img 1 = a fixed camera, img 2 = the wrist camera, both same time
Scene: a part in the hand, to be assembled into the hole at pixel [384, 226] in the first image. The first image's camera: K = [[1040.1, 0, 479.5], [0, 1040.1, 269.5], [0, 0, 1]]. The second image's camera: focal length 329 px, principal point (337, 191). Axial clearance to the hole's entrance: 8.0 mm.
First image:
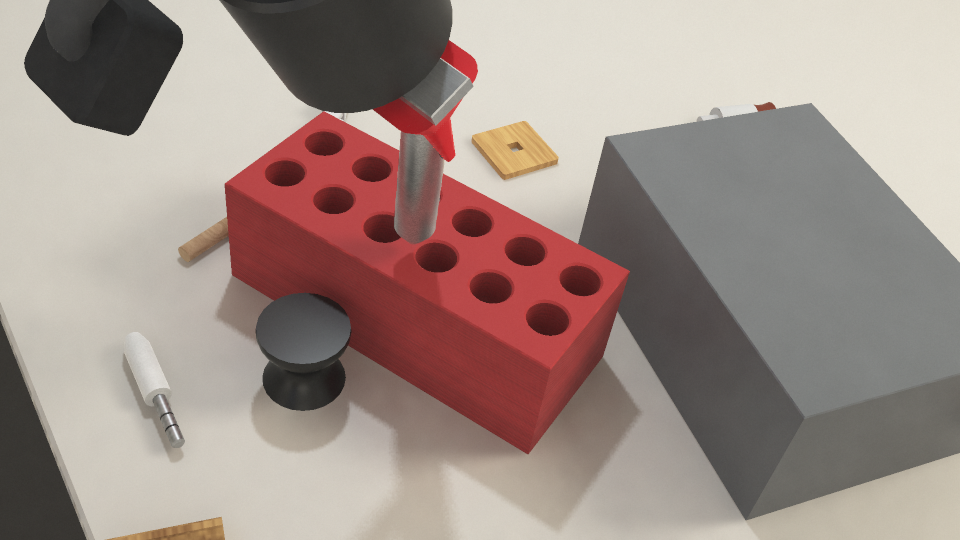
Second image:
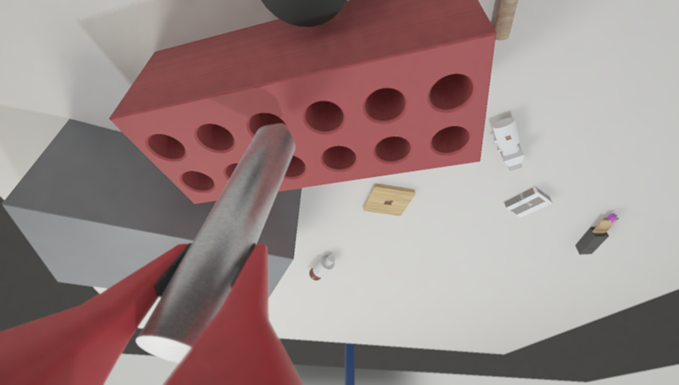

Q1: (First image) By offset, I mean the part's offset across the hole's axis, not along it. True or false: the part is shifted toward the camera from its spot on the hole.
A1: True

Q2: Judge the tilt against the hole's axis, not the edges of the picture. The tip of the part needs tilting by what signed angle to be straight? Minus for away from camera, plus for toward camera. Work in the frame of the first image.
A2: +11°

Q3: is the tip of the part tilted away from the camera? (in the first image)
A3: yes

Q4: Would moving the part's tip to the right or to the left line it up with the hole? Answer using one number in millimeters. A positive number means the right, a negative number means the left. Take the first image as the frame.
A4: -14.5

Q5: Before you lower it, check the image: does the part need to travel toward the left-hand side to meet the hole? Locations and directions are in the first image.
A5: Yes
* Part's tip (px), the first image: (413, 238)
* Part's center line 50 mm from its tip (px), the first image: (420, 173)
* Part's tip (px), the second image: (281, 129)
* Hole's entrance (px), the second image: (324, 118)
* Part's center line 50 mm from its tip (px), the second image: (246, 201)
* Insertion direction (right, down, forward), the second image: [0.02, -0.79, 0.62]
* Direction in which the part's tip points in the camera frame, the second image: [0.16, -0.69, 0.70]
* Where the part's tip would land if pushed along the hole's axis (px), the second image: (283, 118)
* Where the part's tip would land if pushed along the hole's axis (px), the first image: (412, 250)
